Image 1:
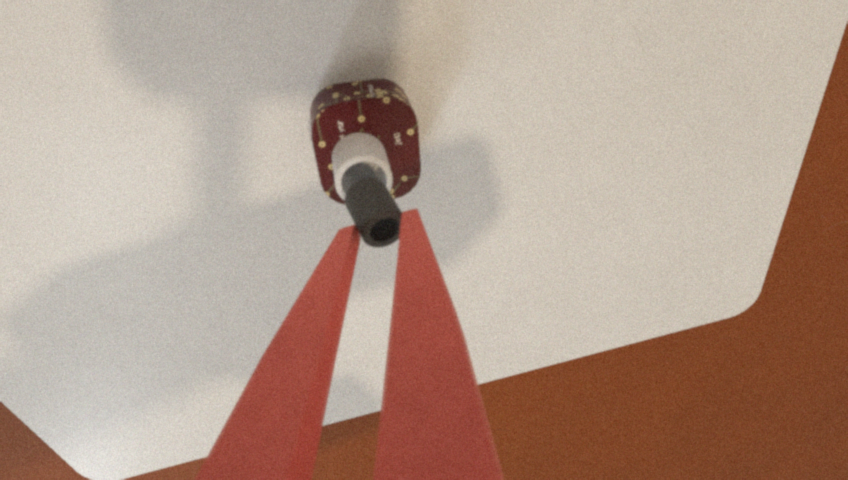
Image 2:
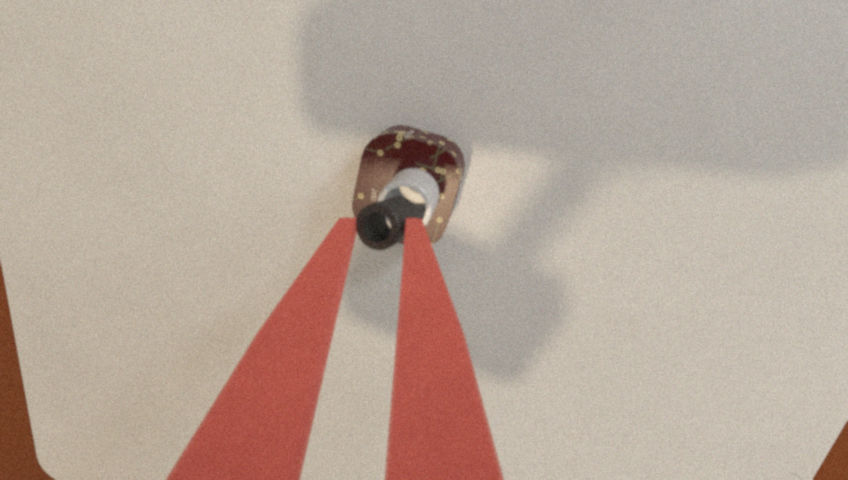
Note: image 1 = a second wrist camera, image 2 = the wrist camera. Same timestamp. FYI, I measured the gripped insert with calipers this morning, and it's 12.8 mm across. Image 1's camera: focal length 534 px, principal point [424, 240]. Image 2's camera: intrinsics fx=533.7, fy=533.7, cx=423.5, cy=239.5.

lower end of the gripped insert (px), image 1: [366, 196]
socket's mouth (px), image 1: [364, 182]
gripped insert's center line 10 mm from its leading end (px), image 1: [377, 217]
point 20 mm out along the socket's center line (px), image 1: [371, 219]
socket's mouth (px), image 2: [403, 208]
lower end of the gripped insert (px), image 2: [398, 217]
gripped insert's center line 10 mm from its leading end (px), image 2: [385, 223]
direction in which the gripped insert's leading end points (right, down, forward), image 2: [0.33, -0.20, 0.92]
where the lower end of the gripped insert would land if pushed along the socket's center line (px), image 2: [404, 208]
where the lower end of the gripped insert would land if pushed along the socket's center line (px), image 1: [363, 182]
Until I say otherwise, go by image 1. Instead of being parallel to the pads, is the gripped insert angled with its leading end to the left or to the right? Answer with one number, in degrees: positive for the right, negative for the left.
-19
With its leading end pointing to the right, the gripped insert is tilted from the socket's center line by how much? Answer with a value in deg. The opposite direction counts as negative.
-11
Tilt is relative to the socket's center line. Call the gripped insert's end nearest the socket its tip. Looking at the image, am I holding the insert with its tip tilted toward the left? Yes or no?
Yes
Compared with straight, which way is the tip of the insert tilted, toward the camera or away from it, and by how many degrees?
Toward the camera, 7°
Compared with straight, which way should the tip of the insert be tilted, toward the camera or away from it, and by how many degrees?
Away from the camera, 7°
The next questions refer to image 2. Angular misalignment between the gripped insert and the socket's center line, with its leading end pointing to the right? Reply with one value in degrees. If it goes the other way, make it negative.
10
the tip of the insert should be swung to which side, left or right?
left
